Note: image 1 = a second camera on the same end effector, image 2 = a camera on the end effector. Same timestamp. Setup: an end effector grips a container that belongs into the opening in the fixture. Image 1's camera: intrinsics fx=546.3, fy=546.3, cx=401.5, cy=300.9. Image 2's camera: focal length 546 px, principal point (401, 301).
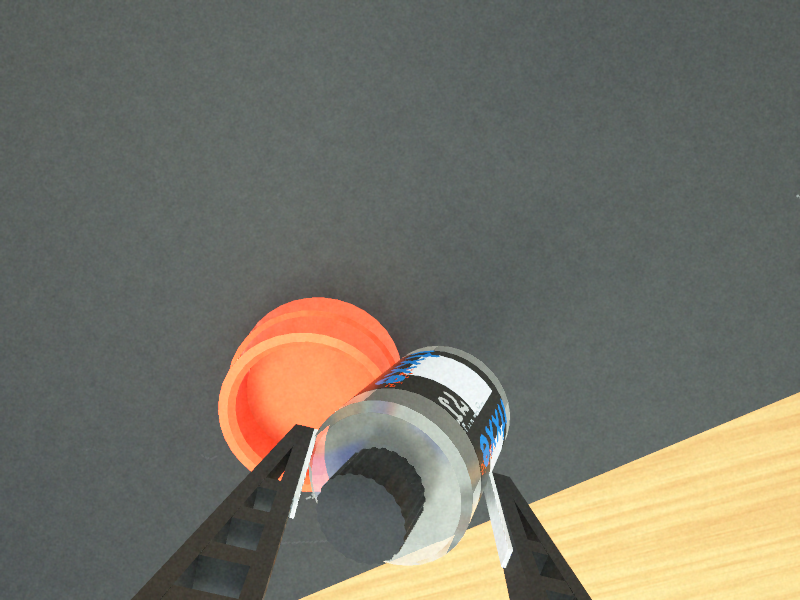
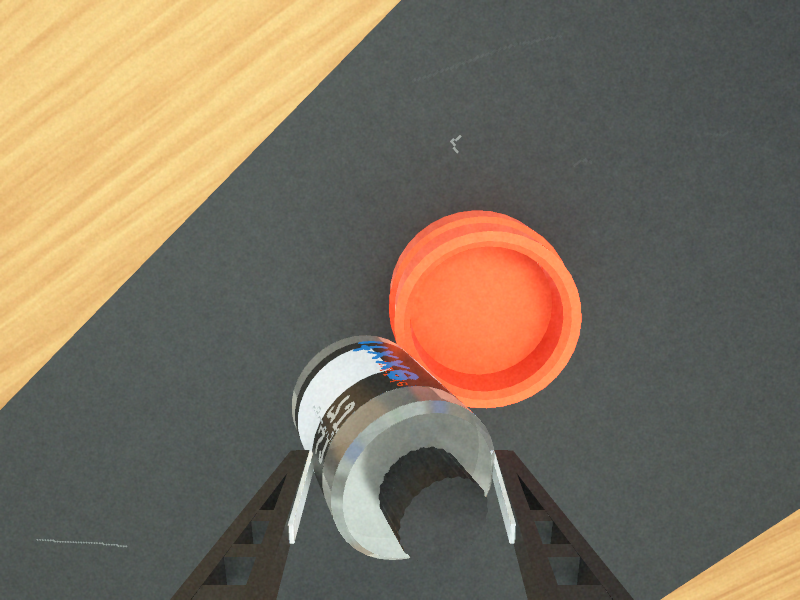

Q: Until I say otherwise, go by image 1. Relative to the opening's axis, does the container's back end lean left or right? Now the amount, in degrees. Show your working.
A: Leading end at (445, 407)
50 mm back along its center line: (380, 491)
If it were straight, that would be at (463, 518)
The difference has a component of 83.4 px left
At about 4.63 px/mm, that's 83.4 / 4.63 = 18.0 mm
Its back end leans asin(18.0 / 50) = 21° that way, so its leading end points right
Final answer: left, 21°
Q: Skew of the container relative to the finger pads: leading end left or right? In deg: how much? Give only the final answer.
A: right, 21°
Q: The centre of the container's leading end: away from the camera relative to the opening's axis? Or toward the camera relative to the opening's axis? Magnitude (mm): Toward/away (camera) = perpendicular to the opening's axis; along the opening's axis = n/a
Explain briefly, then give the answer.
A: Image 1: leading end at (445, 407), opening at (307, 416)
Image 2: leading end at (356, 395), opening at (487, 324)
Let g be the gap along the axis, d the offset away from image 1's camera, and s the offset to the right in image 1
s ≈ 42.5 mm
In image 1 it looks -14.4 mm out along the axis: 0.5 g + 0.84 d - 0.2 s = -14.4
In image 2 it looks 3.7 mm out along the axis: 0.36 g - 0.9 d - 0.26 s = 3.7
Solving: g = 9.4 mm, d = -12.6 mm
Final answer: toward, 12.6 mm
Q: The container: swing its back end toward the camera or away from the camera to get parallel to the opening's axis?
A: away
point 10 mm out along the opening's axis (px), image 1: (301, 432)
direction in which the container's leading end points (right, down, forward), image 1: [0.35, -0.19, 0.92]
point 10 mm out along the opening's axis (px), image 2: (492, 335)
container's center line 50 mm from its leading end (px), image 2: (423, 490)
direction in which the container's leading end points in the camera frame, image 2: [-0.36, -0.25, 0.90]
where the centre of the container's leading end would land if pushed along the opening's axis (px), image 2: (358, 382)
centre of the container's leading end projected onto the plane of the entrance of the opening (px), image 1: (443, 393)
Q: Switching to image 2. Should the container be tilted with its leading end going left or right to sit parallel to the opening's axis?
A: right
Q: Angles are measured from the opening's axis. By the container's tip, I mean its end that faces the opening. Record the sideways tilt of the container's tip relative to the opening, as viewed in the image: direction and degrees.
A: Left, 21°
